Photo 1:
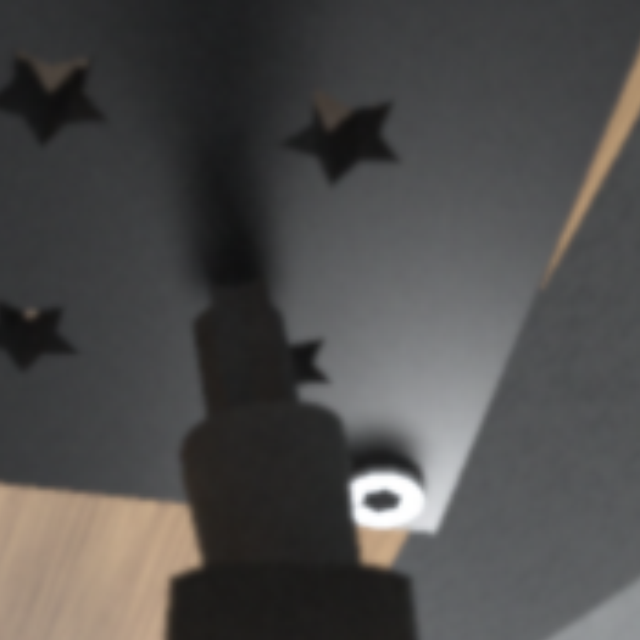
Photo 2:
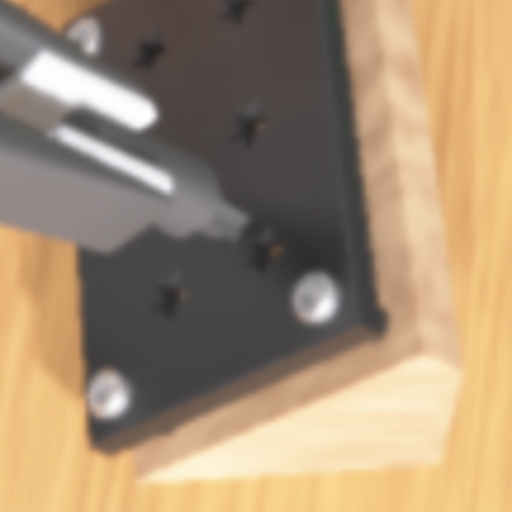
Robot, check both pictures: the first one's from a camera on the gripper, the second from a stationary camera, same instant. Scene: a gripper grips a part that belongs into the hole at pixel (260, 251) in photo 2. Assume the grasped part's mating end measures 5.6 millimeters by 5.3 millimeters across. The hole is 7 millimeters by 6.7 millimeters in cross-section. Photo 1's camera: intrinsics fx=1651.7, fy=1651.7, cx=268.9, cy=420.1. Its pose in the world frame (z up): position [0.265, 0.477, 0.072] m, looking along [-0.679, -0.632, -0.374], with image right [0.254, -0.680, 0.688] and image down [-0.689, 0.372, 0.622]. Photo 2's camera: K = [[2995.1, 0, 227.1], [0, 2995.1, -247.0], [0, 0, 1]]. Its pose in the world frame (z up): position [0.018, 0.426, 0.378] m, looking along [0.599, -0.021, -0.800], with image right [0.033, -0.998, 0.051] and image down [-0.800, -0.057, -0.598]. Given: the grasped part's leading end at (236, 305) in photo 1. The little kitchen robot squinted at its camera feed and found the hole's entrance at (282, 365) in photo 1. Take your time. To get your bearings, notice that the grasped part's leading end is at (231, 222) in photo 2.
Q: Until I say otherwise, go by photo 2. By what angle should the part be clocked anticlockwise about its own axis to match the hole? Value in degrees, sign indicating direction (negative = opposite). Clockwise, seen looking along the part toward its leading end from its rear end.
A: -10
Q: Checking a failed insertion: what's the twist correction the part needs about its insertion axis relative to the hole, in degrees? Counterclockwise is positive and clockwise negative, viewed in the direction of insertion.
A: -10°
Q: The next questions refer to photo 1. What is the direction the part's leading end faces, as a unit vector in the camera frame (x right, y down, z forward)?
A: [-0.15, -0.80, 0.58]
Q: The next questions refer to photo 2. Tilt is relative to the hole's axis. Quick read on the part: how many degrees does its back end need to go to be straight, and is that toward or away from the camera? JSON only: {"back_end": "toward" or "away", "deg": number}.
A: {"back_end": "away", "deg": 9}
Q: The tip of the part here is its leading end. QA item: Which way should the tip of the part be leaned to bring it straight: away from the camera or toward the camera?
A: The tip should be leaned 9° toward the camera.
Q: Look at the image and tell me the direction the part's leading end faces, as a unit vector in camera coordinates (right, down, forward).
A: [0.53, 0.42, 0.74]
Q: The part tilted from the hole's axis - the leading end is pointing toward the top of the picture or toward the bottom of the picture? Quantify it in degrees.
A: Down, 3 degrees
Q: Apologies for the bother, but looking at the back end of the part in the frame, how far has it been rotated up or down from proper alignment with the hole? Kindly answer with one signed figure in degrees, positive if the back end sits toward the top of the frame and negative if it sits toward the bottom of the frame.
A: +3°
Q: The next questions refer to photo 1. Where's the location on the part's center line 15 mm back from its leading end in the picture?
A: (273, 515)
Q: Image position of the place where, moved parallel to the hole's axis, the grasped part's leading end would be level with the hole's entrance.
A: (236, 298)
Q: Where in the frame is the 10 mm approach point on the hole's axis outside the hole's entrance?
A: (283, 491)
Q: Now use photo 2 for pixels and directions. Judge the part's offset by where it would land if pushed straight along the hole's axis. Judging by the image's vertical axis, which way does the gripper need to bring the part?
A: Down
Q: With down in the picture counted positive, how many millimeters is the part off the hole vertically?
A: -1.8 mm
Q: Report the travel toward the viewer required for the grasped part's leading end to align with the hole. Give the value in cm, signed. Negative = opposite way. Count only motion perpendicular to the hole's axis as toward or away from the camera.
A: 0.64
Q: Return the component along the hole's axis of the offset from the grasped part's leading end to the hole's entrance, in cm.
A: 0.06 cm
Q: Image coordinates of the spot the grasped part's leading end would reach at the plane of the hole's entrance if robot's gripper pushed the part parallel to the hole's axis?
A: (235, 224)
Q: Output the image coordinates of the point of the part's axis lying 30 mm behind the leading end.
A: (103, 148)
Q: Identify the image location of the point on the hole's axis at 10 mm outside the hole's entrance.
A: (209, 228)
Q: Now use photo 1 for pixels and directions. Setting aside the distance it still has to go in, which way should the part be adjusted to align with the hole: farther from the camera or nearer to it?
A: Farther
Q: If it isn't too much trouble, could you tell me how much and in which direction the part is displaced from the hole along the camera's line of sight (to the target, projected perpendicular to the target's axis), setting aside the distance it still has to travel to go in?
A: 6.0 mm toward the camera
